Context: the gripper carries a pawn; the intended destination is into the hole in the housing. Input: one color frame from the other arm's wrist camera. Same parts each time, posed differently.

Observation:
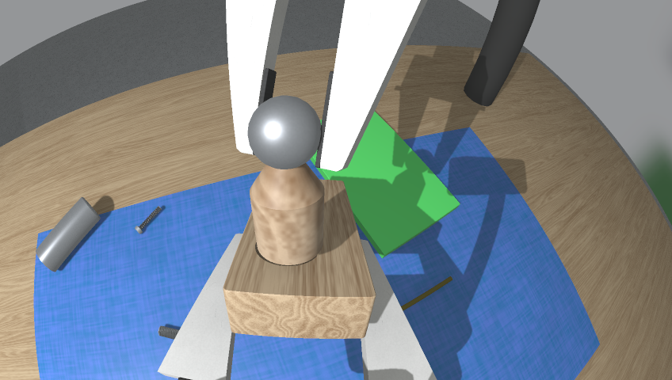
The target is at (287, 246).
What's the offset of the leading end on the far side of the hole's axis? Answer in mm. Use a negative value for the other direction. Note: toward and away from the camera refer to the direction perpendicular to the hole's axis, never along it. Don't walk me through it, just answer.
-7.4
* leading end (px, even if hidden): (289, 242)
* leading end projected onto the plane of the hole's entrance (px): (289, 256)

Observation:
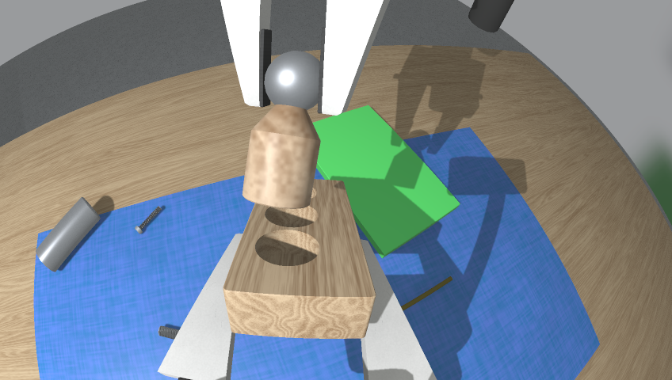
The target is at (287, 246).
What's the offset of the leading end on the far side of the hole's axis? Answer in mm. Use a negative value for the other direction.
-3.5
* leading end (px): (276, 199)
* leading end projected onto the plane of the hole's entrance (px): (276, 250)

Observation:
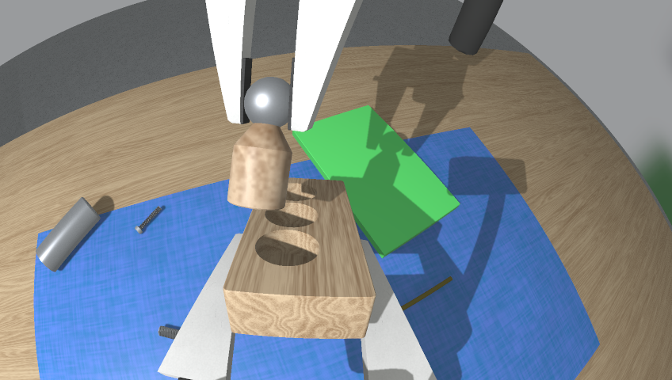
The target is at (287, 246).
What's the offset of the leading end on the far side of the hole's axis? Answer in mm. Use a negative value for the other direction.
12.9
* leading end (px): (256, 203)
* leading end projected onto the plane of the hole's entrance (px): (256, 230)
